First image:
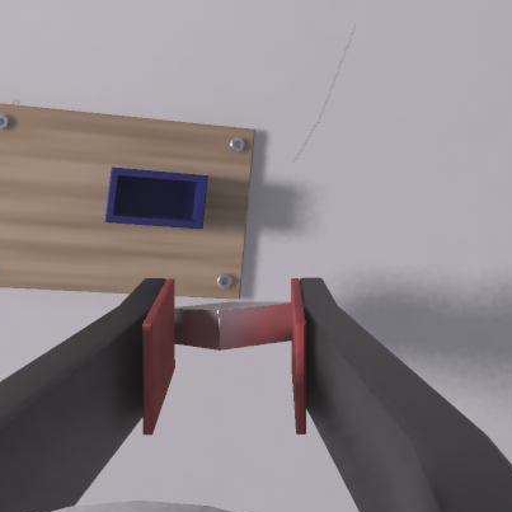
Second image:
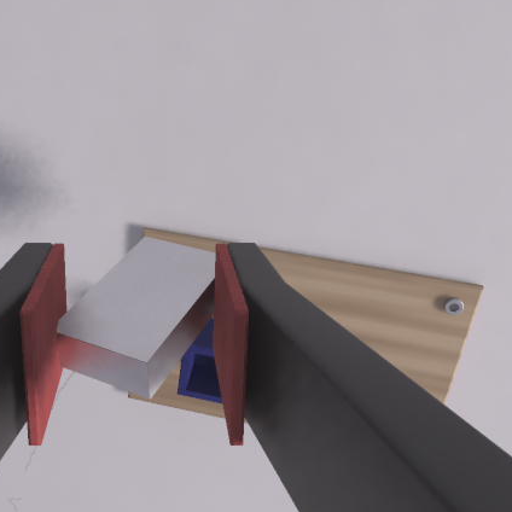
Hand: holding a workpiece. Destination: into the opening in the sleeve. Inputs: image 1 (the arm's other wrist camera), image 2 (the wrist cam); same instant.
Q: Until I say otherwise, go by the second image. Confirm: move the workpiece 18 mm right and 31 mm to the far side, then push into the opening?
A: Not yet. Tilt the workpiece's back end 14.8° right and 12.6° to the near side, pivoting on its tip. Roll it 6.0° clockwise, as seen from its back end. Then make that move, and guide it straight in.
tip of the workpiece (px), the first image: (198, 321)
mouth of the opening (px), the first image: (157, 198)
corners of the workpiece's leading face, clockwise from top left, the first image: (162, 308), (231, 301), (233, 333), (163, 342)
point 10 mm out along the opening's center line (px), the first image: (159, 200)
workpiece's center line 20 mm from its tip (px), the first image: (230, 323)
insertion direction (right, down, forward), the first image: [-0.22, 0.12, 0.97]
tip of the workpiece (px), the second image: (187, 262)
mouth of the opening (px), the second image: (235, 381)
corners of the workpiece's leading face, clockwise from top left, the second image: (145, 236), (231, 256), (231, 289), (148, 267)
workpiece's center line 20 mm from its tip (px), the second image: (142, 314)
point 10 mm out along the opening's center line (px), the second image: (231, 406)
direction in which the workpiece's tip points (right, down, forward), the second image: [0.49, -0.48, 0.73]
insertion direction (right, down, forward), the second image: [0.21, -0.38, 0.90]
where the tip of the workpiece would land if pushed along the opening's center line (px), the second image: (191, 252)
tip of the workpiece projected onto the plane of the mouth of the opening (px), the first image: (196, 317)
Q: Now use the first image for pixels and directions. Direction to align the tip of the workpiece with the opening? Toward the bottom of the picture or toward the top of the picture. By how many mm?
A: 33 mm up
